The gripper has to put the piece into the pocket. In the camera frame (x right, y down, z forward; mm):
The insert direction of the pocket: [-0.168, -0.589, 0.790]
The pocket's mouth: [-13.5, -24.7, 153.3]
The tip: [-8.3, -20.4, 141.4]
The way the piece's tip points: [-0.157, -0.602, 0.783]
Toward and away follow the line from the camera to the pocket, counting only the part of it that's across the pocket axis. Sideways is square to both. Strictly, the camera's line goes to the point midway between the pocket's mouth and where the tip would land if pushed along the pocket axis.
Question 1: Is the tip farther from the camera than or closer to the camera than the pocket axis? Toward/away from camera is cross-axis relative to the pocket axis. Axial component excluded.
Closer
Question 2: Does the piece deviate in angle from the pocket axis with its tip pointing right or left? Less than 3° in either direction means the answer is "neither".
neither
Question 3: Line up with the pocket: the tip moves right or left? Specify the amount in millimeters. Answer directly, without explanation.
4 mm left
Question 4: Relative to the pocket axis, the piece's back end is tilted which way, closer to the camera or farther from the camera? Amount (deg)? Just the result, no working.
1° farther
